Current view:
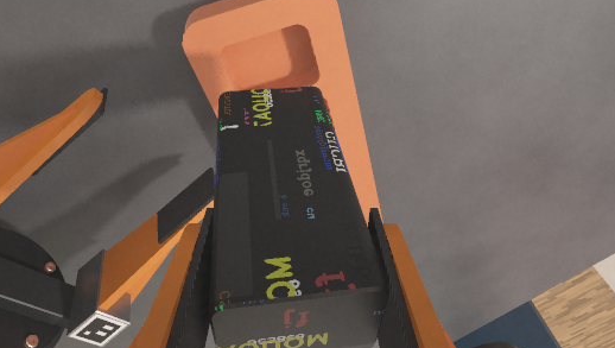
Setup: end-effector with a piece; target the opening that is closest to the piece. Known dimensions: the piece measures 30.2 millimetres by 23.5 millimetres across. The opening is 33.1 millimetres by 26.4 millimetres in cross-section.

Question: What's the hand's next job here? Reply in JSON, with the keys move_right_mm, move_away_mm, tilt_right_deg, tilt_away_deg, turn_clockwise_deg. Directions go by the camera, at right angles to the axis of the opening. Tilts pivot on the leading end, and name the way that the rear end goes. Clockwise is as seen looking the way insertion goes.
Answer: {"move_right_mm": 2.8, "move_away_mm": -0.5, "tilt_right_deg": 0, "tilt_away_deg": 0, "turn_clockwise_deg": -16}
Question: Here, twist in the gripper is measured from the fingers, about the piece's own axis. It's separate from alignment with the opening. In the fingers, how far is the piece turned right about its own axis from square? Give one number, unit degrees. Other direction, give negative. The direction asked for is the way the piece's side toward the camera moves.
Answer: +0.6
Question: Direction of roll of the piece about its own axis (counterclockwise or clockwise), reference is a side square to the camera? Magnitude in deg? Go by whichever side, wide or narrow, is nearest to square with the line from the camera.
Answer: 5.0° clockwise
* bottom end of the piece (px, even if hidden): (271, 120)
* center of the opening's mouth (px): (271, 66)
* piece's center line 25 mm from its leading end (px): (279, 179)
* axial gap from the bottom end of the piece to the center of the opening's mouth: 31.6 mm
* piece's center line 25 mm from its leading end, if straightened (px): (279, 179)
